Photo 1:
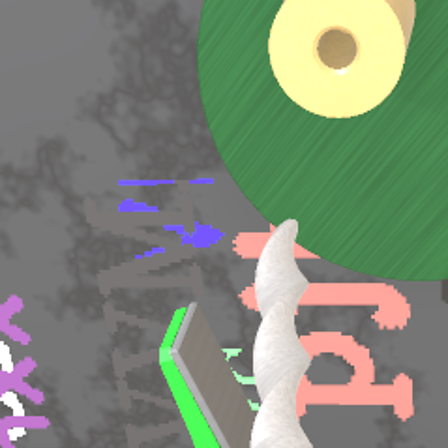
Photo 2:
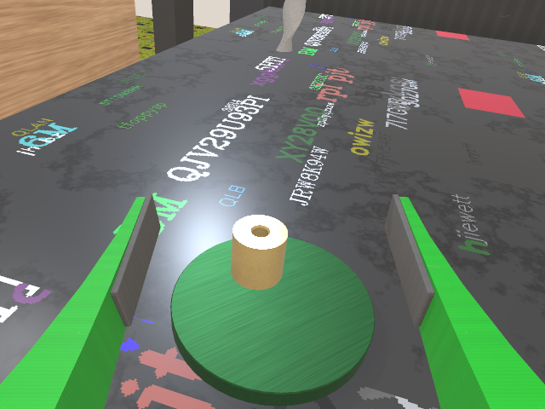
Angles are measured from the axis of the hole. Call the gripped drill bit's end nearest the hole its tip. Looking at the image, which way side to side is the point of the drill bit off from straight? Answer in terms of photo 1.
Left
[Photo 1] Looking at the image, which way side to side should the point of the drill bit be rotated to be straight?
Right
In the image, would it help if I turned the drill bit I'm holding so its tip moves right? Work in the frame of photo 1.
Yes
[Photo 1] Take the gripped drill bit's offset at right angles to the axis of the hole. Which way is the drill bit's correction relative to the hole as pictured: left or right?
Left
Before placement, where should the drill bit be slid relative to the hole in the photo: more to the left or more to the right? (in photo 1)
It should be slid more to the left.
